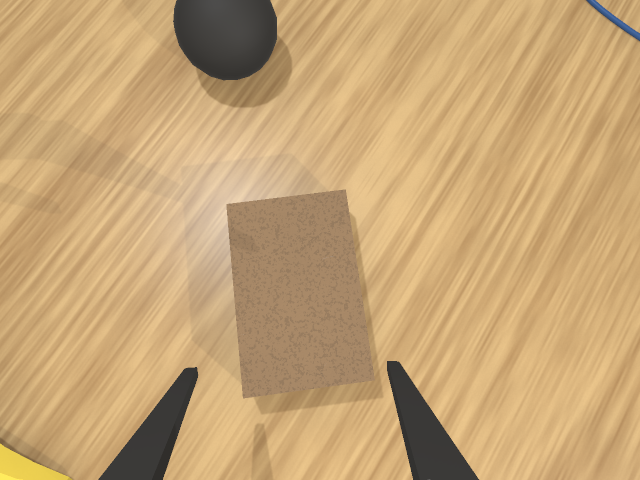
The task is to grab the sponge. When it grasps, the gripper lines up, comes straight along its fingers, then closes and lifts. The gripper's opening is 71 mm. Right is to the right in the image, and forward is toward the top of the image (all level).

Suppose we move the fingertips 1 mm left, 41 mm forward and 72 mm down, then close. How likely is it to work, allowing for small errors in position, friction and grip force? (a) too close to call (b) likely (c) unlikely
b

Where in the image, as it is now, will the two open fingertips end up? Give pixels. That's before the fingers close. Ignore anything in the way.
(234, 287) and (362, 283)

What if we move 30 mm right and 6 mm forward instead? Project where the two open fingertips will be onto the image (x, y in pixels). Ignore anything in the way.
(279, 354) and (466, 348)

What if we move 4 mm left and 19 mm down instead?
(199, 368) and (369, 363)

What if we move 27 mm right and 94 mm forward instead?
(274, 141) and (441, 136)

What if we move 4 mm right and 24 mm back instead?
(205, 440) and (400, 433)

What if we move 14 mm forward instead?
(200, 331) and (385, 326)

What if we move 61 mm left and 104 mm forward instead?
(70, 118) and (236, 113)

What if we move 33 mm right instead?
(284, 371) and (473, 365)
